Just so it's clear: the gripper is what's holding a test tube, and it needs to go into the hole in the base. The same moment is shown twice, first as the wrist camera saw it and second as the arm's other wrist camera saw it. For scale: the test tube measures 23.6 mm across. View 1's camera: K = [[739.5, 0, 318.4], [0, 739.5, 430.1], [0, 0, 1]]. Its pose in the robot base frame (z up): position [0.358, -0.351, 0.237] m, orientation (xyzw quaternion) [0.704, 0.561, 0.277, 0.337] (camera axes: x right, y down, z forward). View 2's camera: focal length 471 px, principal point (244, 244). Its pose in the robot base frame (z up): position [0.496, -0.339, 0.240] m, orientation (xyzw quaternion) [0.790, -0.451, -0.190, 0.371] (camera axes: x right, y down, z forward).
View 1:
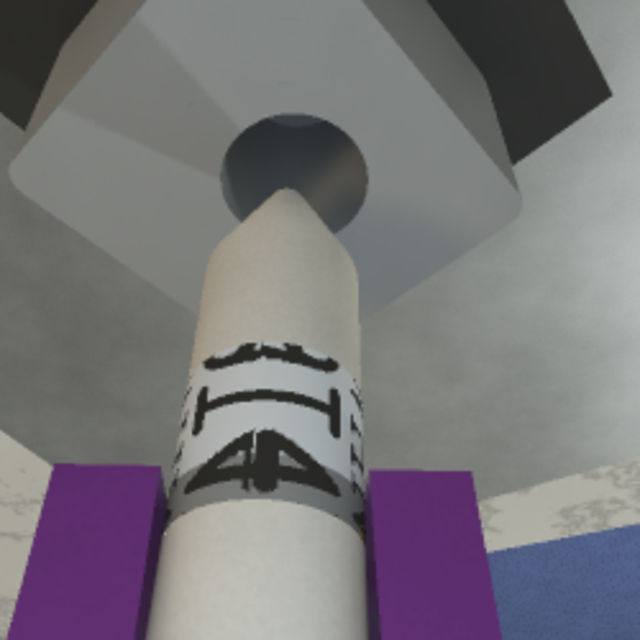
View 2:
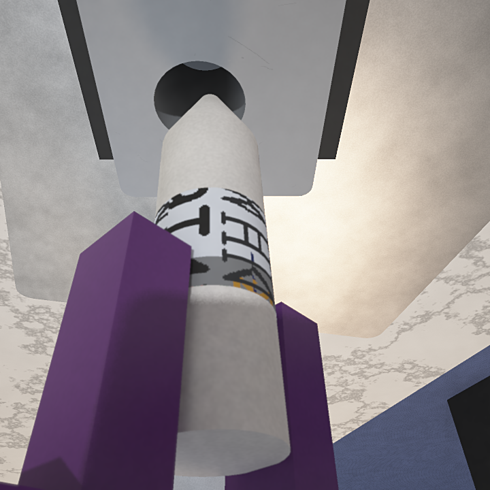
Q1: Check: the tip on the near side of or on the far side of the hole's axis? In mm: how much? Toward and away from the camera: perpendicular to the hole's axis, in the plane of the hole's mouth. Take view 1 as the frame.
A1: far side, 2.9 mm
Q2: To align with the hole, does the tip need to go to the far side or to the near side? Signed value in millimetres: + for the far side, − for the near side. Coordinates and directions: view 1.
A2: -2.9
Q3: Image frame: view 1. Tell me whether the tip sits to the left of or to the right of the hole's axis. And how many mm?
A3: left, 1.2 mm
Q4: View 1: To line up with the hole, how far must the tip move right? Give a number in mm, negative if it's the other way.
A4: 1.2
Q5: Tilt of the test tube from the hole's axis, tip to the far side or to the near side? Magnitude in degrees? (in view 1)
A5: 0°
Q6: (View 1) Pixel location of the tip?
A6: (287, 203)
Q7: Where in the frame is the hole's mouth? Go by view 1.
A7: (294, 183)
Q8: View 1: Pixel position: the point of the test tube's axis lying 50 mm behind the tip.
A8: (272, 428)
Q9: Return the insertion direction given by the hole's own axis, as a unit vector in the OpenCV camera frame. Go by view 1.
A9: [-0.01, -0.78, 0.62]
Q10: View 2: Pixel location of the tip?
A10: (210, 103)
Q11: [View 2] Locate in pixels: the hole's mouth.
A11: (200, 104)
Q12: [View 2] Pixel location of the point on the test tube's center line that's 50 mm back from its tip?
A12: (210, 243)
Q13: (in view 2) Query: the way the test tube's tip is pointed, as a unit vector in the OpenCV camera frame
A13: [-0.05, -0.77, 0.64]
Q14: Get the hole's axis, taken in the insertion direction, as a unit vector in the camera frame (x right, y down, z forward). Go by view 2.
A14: [-0.03, -0.76, 0.65]
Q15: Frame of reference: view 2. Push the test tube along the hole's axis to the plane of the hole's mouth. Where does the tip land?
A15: (210, 100)
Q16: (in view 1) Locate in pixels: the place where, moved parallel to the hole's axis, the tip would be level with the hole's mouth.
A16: (287, 198)
